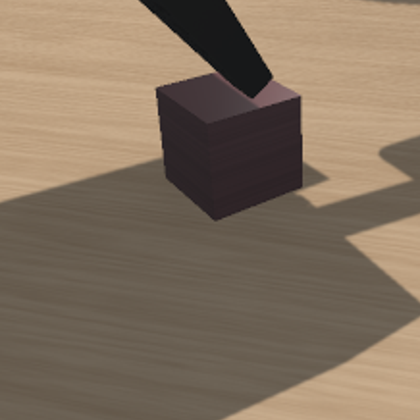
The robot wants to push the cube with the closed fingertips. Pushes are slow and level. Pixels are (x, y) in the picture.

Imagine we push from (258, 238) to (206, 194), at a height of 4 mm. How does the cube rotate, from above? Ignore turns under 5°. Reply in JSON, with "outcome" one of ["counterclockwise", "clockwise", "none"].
{"outcome": "clockwise"}
